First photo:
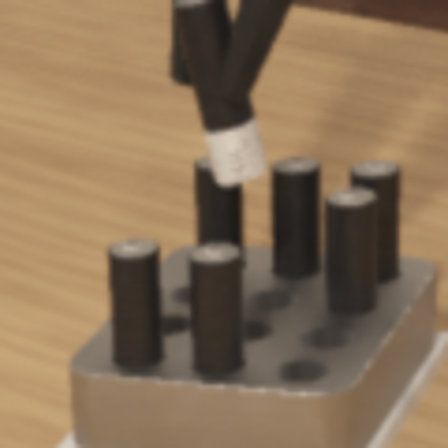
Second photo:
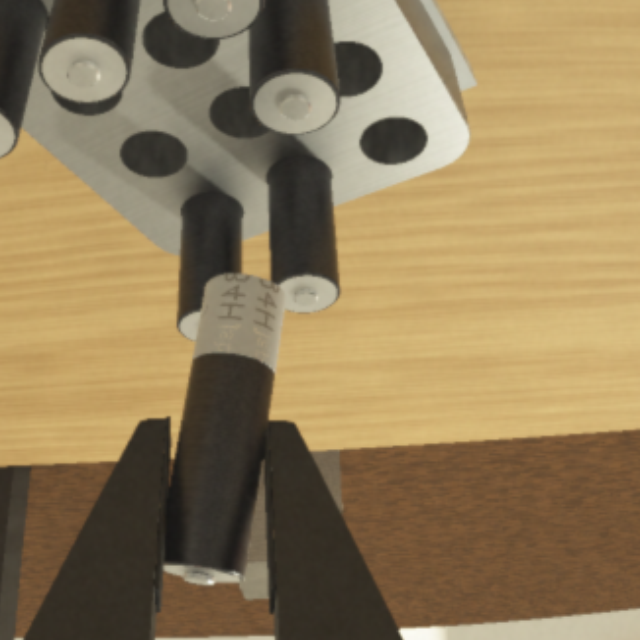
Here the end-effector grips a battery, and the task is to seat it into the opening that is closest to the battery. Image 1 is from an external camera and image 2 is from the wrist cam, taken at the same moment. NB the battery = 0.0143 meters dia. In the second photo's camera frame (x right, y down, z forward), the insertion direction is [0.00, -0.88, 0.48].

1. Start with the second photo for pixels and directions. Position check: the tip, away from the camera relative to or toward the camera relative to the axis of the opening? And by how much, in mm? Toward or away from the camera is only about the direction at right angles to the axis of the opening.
0.0 mm

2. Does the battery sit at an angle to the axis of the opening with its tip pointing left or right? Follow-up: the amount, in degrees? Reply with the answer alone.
right, 9 degrees

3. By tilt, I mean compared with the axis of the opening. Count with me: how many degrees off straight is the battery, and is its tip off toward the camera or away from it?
8 degrees, toward the camera.
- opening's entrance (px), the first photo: (245,331)
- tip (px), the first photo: (242,175)
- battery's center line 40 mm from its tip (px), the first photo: (207,33)
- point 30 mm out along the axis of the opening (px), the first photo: (243,230)
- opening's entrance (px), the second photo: (244,113)
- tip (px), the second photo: (246,291)
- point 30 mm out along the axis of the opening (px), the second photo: (245,222)
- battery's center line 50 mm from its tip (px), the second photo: (199,574)
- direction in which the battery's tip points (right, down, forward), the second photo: [0.15, -0.93, 0.35]
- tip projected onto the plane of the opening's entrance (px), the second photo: (244,113)
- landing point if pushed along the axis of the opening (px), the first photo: (245,331)
